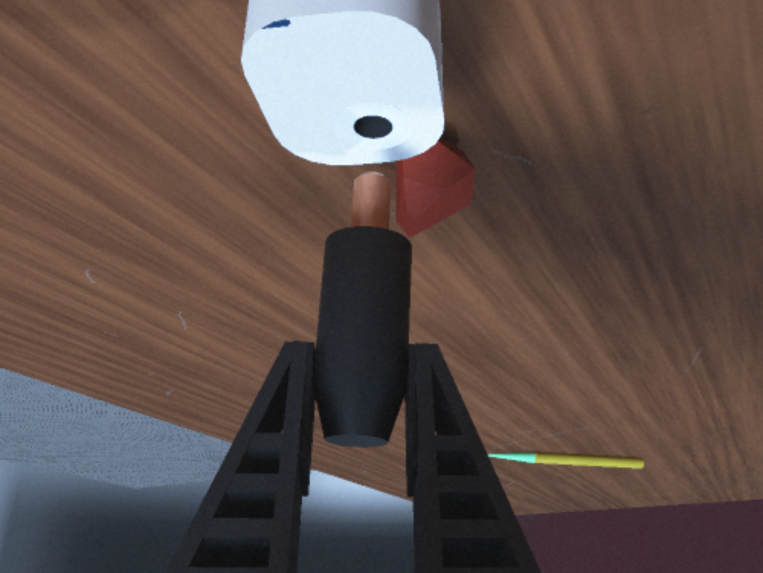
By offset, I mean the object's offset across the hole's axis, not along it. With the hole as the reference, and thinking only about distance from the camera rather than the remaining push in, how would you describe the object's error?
Further from the camera than the target

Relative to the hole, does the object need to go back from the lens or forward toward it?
Forward toward the lens, 1.0 mm.

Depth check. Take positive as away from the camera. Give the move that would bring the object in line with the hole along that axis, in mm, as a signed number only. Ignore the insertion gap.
-1.0

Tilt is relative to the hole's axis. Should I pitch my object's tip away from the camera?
Yes.

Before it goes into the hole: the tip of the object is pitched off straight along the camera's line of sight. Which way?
Toward the lens

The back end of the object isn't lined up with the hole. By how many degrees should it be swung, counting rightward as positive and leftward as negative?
+2.1°

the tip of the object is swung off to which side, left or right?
right

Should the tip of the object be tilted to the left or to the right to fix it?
The tip should be tilted to the left.
